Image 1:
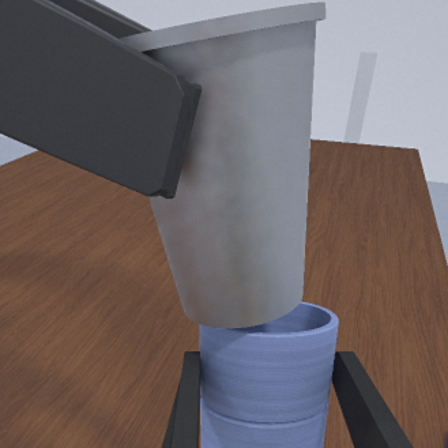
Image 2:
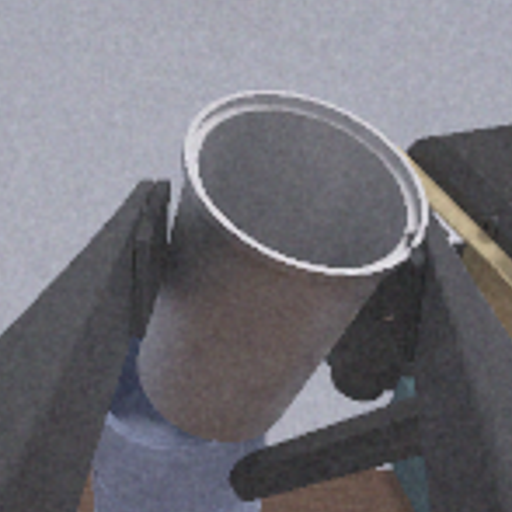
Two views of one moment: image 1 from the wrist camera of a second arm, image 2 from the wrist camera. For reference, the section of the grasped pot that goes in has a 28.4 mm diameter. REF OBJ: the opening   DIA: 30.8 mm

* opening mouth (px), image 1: (268, 314)
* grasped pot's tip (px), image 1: (242, 298)
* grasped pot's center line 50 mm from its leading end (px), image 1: (208, 31)
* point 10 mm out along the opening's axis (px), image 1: (270, 273)
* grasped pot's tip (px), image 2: (214, 374)
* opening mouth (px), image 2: (179, 372)
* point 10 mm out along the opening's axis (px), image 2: (179, 335)
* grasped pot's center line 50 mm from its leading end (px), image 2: (307, 179)
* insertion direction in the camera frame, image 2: [-0.06, 0.76, 0.65]
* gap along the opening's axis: 4.9 mm
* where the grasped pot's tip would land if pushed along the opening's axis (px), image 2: (213, 391)
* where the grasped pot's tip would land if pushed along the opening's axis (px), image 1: (241, 318)

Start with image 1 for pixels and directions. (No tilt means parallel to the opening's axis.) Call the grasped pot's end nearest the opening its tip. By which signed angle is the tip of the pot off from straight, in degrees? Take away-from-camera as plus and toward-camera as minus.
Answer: +13°

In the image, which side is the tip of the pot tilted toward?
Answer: Right

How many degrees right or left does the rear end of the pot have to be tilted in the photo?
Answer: 8° right.

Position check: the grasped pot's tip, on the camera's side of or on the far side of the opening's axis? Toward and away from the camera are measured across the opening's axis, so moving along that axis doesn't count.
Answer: camera's side

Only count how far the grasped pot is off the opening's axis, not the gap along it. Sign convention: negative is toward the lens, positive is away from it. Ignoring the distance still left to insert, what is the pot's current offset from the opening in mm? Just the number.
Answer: -4.2

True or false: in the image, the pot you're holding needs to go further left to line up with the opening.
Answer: False
